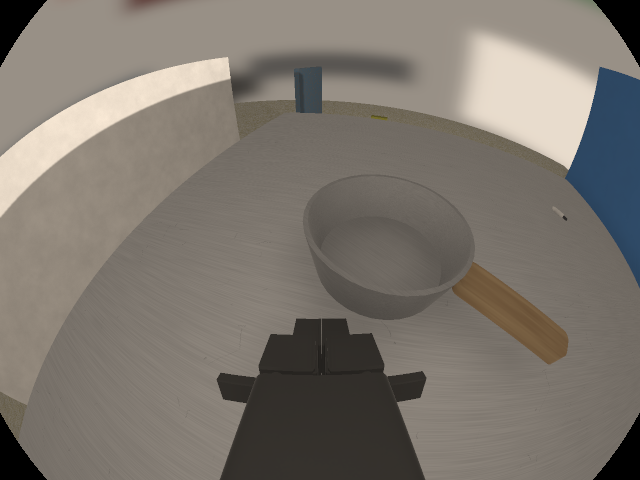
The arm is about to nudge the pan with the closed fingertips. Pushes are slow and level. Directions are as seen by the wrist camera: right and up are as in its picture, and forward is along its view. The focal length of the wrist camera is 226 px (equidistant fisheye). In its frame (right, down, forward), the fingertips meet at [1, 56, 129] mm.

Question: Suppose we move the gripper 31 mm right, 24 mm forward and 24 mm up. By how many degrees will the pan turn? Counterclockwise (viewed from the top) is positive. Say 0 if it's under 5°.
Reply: 0

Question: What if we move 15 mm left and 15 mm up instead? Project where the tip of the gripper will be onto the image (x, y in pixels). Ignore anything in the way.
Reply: [295, 309]

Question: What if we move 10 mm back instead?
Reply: [321, 339]

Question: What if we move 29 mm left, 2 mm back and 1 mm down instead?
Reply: [273, 334]
